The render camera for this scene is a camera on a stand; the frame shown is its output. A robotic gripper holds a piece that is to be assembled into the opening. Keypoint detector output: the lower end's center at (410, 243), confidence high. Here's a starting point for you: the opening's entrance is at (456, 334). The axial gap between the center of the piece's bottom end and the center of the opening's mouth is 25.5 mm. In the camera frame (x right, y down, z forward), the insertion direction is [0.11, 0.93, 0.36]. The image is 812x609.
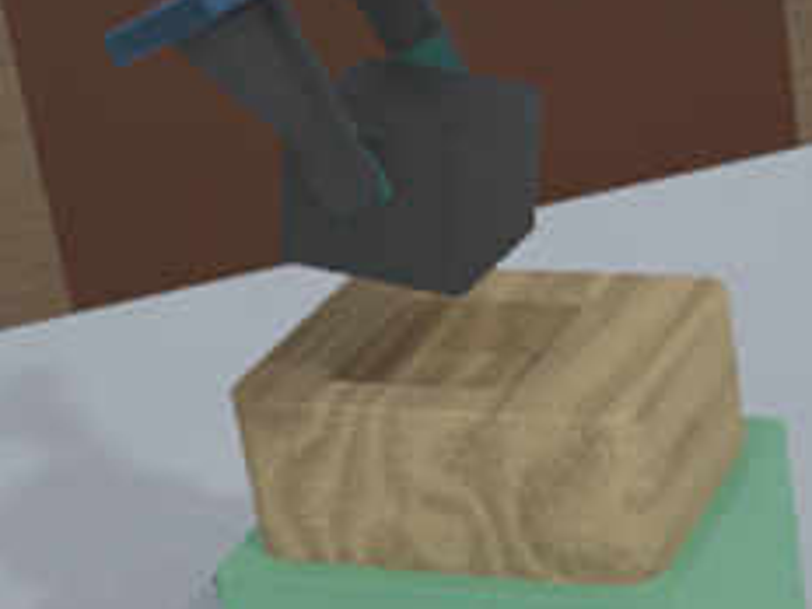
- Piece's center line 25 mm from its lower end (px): (414, 121)
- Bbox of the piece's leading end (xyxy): [275, 192, 539, 300]
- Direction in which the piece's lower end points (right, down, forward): [-0.08, 0.93, 0.36]
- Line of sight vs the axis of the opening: 66°
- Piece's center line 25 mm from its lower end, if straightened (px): (389, 121)
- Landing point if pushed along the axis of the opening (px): (431, 363)
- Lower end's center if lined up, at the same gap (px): (436, 216)
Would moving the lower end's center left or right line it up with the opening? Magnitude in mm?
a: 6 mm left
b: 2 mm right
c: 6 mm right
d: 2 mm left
c
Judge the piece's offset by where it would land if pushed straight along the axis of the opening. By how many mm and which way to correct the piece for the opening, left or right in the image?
6 mm right
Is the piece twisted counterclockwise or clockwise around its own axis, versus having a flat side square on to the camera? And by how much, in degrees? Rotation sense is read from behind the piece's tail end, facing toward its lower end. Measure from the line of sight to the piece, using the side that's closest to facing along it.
Clockwise, 24°
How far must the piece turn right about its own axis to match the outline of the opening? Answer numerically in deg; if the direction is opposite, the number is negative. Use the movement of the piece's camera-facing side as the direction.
-1
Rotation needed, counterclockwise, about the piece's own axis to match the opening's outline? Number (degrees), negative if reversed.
-1
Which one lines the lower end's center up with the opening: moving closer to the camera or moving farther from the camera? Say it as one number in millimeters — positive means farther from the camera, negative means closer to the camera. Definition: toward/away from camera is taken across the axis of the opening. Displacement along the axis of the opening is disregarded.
11
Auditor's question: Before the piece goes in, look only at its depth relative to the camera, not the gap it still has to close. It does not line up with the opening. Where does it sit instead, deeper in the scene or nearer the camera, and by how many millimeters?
Nearer the camera, 11 mm
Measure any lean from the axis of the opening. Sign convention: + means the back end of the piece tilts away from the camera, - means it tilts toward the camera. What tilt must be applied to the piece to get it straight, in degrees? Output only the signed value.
+2
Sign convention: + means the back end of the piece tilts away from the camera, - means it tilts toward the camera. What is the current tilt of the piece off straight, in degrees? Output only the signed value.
-2
